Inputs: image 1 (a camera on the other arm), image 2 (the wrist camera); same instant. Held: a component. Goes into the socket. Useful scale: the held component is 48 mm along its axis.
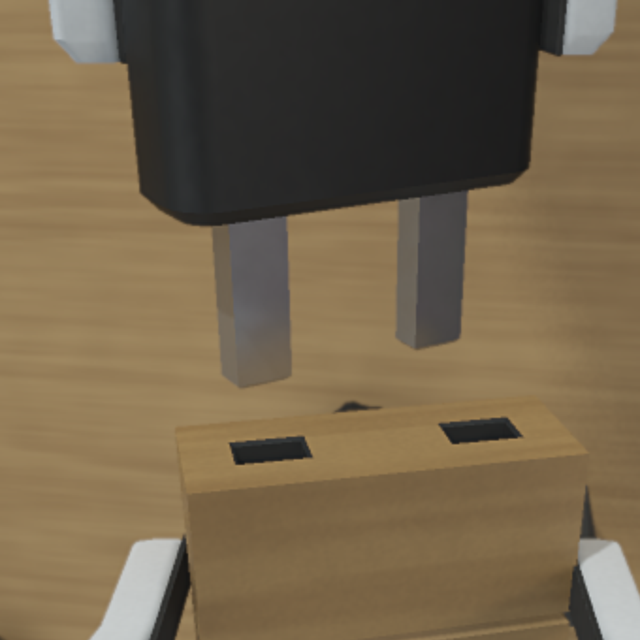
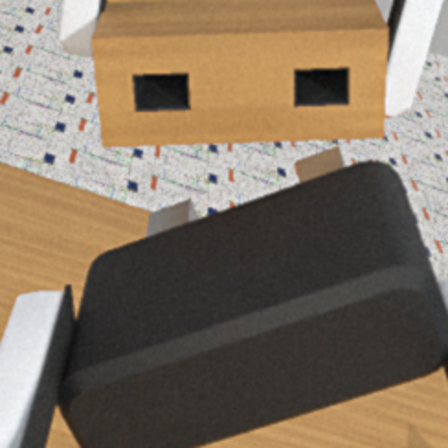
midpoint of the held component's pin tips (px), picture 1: (346, 360)
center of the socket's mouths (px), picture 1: (377, 439)
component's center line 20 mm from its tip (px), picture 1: (345, 172)
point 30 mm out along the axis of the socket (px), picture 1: (379, 127)
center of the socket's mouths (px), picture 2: (241, 89)
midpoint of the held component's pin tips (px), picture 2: (247, 190)
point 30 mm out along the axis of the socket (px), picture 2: (244, 177)
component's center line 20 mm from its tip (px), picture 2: (249, 255)
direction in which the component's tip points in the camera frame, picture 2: [-0.01, -0.50, 0.87]
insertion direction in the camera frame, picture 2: [-0.01, -0.50, 0.86]
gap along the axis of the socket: 3.6 mm
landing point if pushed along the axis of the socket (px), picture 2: (247, 180)
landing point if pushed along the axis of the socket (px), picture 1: (346, 391)
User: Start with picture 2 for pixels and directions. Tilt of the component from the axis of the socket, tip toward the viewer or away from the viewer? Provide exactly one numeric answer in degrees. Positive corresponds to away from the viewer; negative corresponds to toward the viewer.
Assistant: 0
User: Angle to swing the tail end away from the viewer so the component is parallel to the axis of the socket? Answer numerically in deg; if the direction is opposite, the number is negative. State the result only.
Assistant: 0
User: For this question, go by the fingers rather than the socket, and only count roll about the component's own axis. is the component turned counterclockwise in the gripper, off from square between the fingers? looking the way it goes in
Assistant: yes
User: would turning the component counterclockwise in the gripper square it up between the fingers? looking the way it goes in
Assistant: no
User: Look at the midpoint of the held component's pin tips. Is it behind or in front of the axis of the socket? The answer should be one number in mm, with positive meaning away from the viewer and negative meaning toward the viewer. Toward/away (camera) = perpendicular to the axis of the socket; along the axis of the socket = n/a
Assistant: +13.5
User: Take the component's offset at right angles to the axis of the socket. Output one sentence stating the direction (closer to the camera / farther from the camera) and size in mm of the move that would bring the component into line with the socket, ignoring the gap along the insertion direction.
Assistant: Move it 13.5 mm closer to the camera.
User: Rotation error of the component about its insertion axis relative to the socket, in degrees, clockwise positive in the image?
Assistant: -19
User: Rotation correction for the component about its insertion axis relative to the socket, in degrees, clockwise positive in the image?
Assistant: +19
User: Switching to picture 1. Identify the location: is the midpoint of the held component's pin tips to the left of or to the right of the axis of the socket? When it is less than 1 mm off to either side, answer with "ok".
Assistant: left
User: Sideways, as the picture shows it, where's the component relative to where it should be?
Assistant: Too far left
